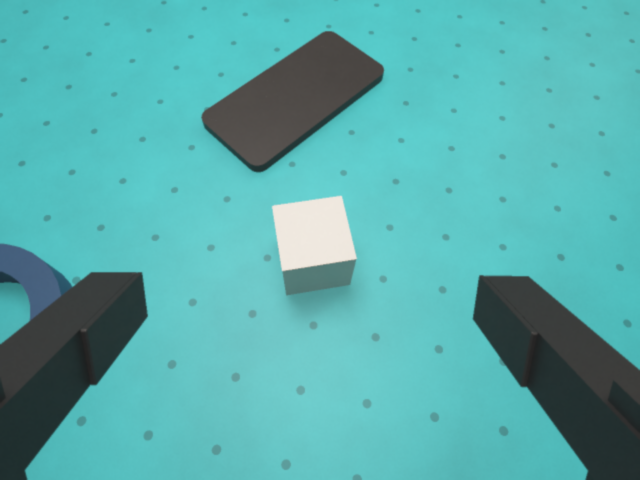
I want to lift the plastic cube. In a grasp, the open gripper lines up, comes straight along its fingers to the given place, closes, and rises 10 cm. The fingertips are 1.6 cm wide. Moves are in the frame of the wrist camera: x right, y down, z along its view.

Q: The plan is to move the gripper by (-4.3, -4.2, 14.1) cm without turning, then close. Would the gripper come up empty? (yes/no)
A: yes

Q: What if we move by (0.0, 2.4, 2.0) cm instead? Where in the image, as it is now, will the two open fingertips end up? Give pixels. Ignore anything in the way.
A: (167, 353) and (455, 355)

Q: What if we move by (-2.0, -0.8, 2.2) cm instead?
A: (114, 265) and (399, 268)
